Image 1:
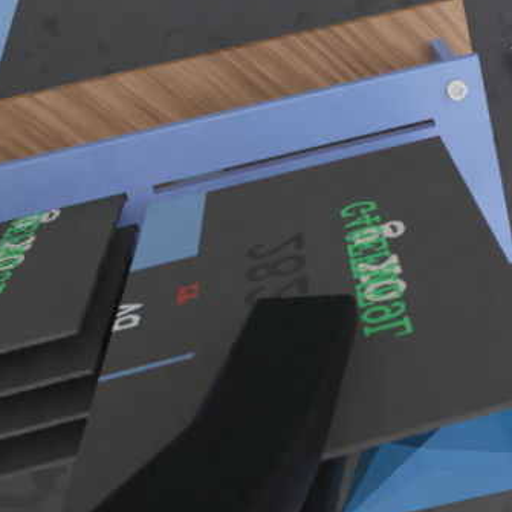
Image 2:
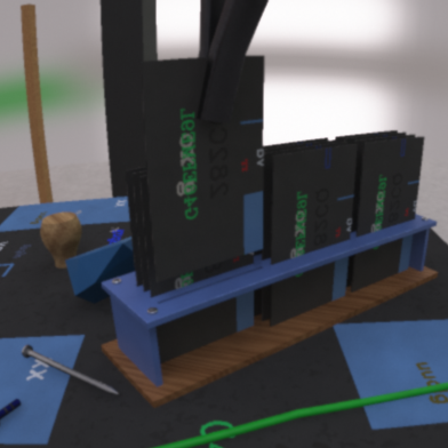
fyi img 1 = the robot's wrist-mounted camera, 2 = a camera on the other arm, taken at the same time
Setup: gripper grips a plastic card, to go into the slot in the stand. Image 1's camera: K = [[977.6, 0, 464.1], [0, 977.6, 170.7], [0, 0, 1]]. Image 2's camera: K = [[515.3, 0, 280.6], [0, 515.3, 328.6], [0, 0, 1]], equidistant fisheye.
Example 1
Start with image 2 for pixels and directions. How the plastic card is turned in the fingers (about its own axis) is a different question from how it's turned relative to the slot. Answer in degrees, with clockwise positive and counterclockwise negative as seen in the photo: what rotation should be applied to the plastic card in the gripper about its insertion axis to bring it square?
+6°
